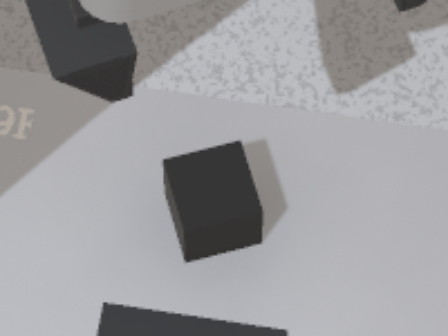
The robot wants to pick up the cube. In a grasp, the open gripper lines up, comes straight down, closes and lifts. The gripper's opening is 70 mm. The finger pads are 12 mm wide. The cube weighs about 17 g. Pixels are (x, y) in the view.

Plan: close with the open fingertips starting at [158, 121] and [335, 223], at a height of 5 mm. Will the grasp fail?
Yes
